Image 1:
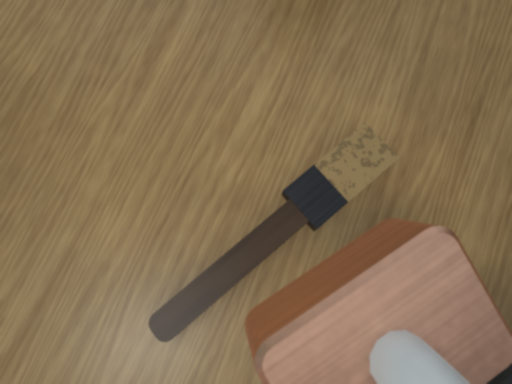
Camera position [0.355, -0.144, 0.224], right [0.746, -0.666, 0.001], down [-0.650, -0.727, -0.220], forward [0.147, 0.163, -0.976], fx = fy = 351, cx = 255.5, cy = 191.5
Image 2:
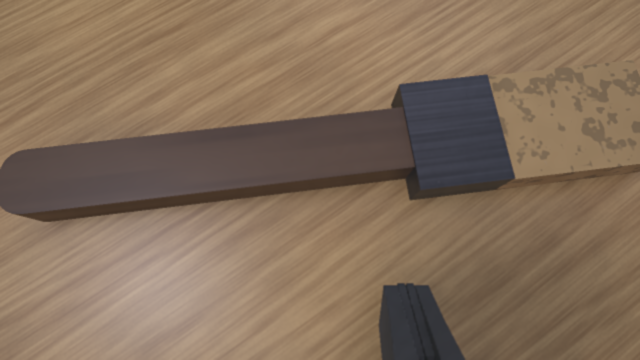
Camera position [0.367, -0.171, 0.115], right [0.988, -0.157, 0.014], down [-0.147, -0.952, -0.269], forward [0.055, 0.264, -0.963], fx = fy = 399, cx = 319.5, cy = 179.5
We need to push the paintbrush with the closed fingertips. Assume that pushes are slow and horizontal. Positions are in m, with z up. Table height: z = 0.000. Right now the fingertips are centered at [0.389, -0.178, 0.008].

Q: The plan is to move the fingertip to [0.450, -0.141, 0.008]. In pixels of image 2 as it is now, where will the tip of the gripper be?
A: [579, 136]

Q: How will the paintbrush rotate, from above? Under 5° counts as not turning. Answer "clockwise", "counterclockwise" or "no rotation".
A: counterclockwise
